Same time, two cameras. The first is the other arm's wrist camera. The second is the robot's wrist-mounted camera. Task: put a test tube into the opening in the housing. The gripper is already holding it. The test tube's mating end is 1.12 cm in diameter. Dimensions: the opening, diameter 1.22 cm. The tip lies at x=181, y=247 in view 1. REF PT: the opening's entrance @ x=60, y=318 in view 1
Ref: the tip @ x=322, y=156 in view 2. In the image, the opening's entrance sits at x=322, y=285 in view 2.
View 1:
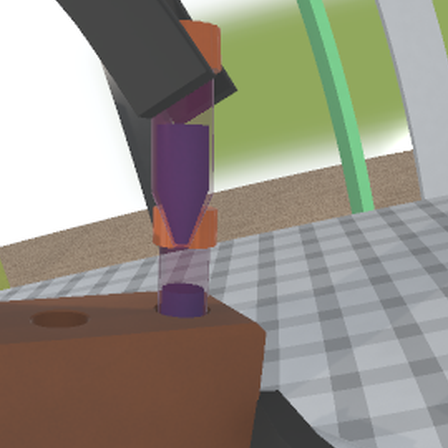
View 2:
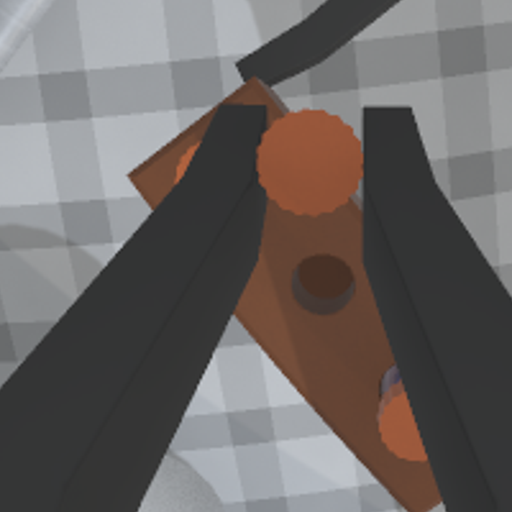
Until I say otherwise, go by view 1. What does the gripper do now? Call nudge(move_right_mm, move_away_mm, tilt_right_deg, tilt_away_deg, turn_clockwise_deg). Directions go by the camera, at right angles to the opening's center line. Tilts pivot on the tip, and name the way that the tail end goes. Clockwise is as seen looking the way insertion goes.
nudge(-23.6, 10.3, 0, 0, 0)
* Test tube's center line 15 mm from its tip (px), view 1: x=182, y=165
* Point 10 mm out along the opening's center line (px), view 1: x=59, y=271
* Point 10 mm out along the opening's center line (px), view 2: x=320, y=294
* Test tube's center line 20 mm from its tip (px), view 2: x=317, y=158
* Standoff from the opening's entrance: 17.0 mm
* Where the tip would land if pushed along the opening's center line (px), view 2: x=326, y=154
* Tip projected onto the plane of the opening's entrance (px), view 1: x=177, y=335
